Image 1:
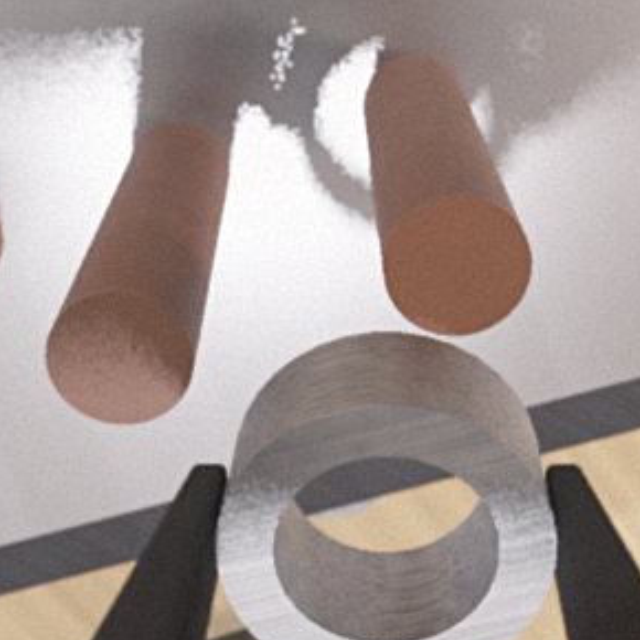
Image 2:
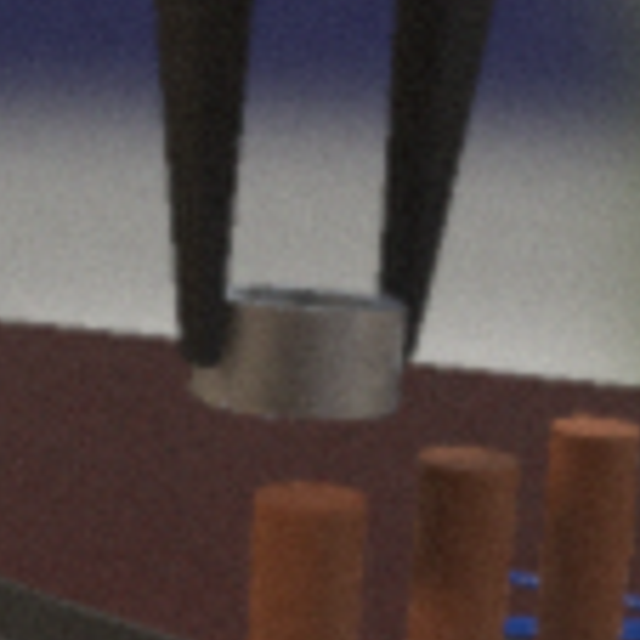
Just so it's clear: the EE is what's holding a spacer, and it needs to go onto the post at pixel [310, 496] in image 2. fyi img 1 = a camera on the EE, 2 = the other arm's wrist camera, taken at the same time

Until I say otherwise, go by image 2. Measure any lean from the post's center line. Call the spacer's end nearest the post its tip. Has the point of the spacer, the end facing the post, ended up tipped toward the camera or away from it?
Toward the camera
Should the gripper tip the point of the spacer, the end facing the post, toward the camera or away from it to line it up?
Away from it
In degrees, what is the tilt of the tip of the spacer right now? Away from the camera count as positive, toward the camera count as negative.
-2°
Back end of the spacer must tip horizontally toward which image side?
Left
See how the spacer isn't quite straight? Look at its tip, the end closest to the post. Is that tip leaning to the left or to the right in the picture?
Left
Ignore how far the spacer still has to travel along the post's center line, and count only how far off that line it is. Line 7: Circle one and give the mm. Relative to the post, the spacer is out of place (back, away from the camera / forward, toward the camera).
Back, away from the camera, 18.9 mm
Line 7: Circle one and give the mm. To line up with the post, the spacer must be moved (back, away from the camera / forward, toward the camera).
Forward, toward the camera, 18.9 mm
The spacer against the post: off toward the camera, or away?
away
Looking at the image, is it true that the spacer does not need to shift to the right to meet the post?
No
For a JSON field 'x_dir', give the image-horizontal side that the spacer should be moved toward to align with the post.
right
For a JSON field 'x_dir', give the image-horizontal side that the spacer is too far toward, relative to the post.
left
